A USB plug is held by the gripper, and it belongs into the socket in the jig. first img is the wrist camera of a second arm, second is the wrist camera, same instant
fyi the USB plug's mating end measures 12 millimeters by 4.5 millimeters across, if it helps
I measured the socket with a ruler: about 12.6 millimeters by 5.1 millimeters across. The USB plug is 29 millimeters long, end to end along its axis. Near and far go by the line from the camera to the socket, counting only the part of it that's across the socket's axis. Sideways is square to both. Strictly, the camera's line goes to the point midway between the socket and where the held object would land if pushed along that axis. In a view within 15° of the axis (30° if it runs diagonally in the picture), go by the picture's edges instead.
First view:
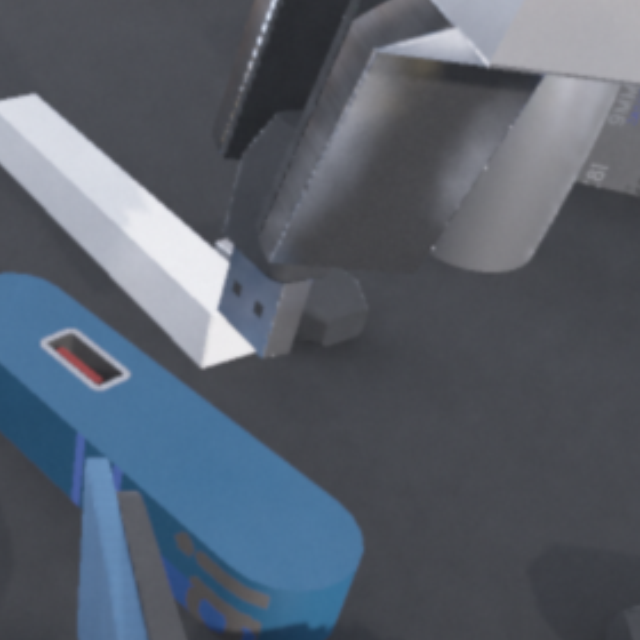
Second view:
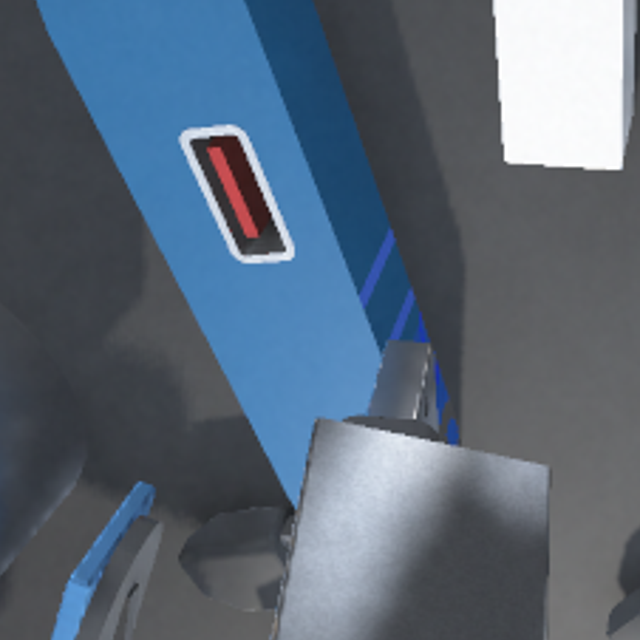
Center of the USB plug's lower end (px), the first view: (251, 332)
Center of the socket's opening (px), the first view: (84, 358)
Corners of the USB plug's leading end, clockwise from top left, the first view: (214, 311), (242, 306), (289, 354), (261, 359)
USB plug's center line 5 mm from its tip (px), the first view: (260, 300)
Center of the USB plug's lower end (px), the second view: (413, 388)
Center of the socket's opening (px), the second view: (239, 197)
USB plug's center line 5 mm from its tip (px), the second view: (405, 422)
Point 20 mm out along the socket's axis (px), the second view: (159, 322)
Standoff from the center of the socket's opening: 9 mm
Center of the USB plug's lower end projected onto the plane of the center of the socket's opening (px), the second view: (433, 333)
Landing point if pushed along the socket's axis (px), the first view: (239, 383)
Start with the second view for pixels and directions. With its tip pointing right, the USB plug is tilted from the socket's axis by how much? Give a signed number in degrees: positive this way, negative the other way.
-4
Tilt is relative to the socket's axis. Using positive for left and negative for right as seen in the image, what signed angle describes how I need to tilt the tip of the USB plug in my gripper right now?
-4°
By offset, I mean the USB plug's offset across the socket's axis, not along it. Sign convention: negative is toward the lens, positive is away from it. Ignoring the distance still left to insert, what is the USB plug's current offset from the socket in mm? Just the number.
4
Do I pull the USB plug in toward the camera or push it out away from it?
Pull it in toward the camera, 4 mm.
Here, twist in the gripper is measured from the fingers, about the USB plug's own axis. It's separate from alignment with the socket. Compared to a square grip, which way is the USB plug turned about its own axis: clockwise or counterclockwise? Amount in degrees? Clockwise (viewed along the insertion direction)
Counterclockwise, 15°
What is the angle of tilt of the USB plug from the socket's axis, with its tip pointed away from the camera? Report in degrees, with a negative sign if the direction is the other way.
3
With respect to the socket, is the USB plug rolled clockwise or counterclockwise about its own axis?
Clockwise
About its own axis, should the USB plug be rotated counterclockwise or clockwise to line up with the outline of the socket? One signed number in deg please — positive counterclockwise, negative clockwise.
14
